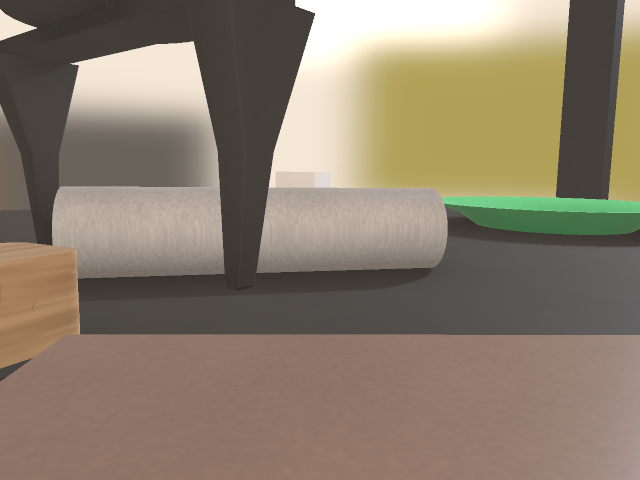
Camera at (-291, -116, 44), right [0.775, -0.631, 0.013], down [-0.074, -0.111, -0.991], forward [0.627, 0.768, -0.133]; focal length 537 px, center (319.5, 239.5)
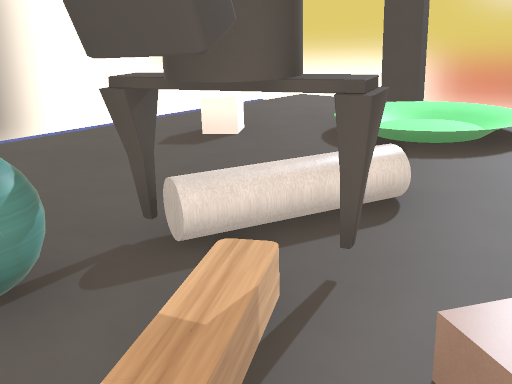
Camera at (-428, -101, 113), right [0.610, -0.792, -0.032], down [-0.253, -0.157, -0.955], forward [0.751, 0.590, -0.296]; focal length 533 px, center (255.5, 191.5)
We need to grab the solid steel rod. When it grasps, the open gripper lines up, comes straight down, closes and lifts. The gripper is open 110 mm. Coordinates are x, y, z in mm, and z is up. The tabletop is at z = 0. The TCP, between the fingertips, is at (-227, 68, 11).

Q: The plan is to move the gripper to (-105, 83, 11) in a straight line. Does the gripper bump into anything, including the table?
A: Yes
